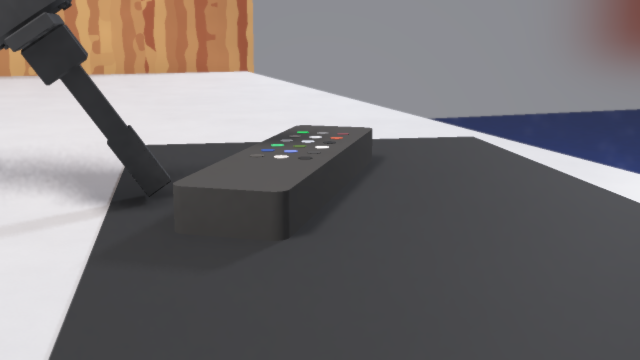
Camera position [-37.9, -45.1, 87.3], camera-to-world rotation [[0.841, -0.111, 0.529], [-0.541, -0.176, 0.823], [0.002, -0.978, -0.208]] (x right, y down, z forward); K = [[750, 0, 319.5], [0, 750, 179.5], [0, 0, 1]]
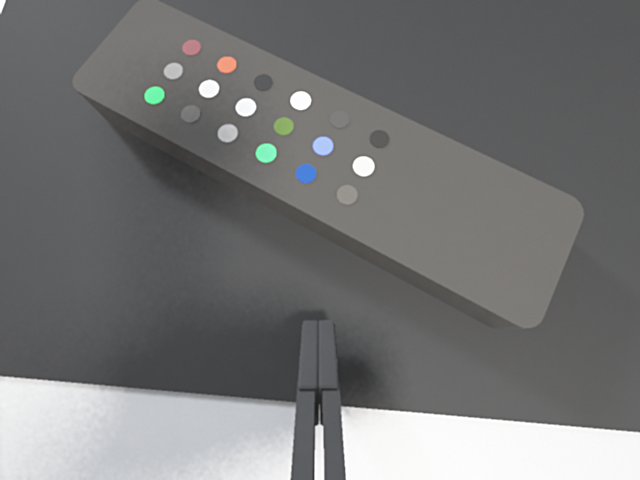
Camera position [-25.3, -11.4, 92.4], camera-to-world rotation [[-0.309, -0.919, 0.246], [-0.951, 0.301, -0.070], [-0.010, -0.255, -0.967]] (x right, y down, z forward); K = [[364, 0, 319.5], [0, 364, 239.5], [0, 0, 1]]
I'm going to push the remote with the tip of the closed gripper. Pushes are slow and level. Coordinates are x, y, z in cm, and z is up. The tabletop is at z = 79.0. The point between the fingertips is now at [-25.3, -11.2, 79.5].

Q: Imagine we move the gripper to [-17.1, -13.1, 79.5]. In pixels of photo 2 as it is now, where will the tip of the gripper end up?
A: [300, 122]

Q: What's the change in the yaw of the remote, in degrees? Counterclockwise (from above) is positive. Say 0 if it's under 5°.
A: 0

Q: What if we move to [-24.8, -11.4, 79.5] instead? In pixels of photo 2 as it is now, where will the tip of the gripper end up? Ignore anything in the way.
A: [318, 322]

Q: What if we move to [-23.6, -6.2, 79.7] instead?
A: [162, 336]

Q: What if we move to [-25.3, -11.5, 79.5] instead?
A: [327, 333]
